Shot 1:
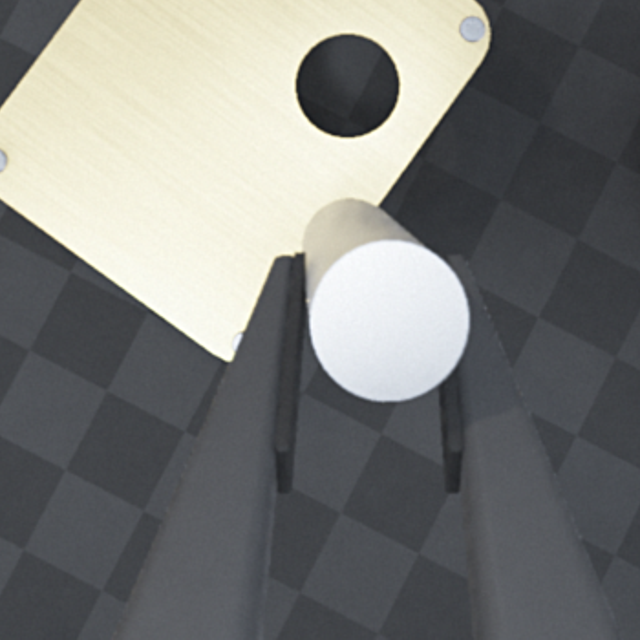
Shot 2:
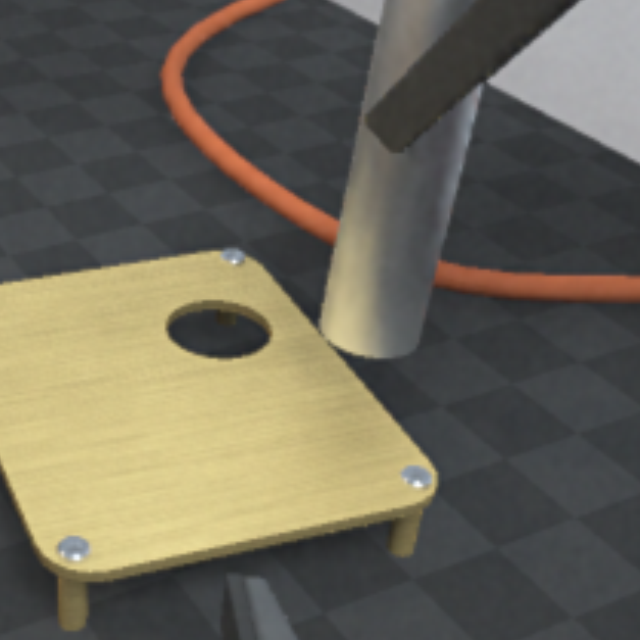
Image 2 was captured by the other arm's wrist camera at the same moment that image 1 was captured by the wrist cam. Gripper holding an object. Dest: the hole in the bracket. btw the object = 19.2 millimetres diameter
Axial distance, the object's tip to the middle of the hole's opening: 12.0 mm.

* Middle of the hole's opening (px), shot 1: [347, 85]
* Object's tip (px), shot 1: [349, 245]
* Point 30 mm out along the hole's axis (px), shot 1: [343, 78]
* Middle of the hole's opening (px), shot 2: [218, 328]
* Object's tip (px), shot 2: [368, 332]
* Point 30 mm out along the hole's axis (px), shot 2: [231, 204]
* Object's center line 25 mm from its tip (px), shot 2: [394, 216]
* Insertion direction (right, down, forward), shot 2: [0.00, 0.81, 0.59]
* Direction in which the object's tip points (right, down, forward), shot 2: [-0.05, 0.84, 0.53]
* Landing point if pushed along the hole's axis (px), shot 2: [359, 381]
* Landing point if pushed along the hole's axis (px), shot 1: [350, 239]

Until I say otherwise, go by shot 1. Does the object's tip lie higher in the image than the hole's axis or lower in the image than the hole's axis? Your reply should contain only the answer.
Lower

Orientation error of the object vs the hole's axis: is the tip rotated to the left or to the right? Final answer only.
Left
